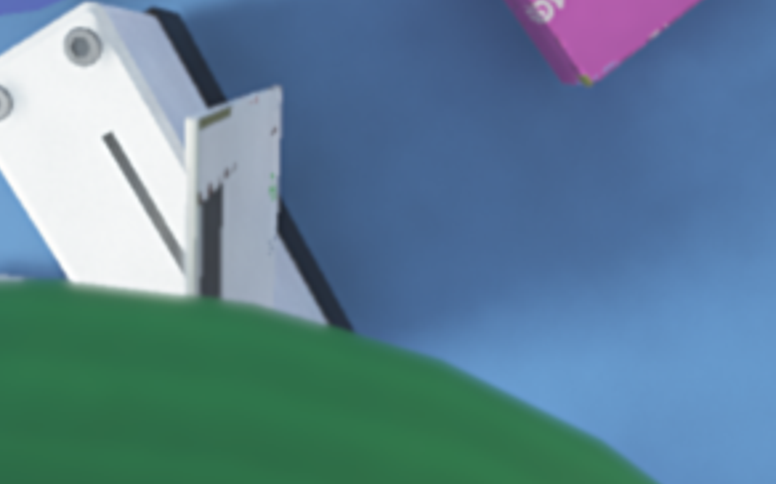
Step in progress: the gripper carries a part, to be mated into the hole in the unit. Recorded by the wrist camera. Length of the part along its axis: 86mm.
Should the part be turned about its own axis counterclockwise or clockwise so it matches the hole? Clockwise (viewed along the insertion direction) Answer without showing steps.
Counterclockwise

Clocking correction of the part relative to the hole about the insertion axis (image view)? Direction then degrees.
CCW 32 deg

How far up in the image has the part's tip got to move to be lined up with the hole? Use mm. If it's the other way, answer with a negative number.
-5

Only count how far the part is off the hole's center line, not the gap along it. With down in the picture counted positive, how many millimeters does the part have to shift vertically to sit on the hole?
5 mm

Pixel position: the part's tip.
(272, 265)

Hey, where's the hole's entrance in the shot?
(196, 284)

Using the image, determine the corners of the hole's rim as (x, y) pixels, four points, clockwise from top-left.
(100, 137), (112, 130), (283, 419), (272, 425)

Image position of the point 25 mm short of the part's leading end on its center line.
(258, 301)

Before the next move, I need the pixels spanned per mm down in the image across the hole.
6.0

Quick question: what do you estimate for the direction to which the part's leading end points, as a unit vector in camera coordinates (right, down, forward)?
[0.05, -0.33, 0.94]

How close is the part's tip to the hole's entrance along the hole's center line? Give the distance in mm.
Hard to tell when looking along the axis: probably 0 to 16 mm. A look from the side would settle it.

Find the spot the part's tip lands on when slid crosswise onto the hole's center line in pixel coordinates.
(190, 292)

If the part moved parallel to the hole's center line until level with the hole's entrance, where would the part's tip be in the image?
(275, 258)
